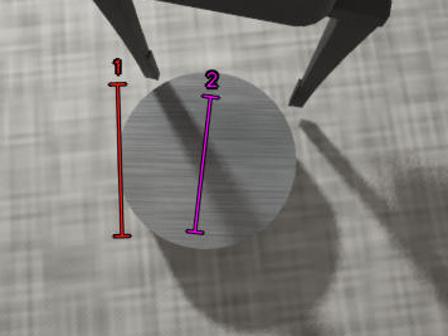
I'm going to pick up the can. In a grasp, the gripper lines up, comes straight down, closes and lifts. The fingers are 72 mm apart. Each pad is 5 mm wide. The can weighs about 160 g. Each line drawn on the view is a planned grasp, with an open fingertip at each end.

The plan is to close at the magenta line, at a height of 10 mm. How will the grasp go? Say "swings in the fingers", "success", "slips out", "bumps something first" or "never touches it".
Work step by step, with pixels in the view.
Open fingertips: (194, 232) and (210, 96)
Way in: a finger hits the can at (196, 233).
Answer: bumps something first
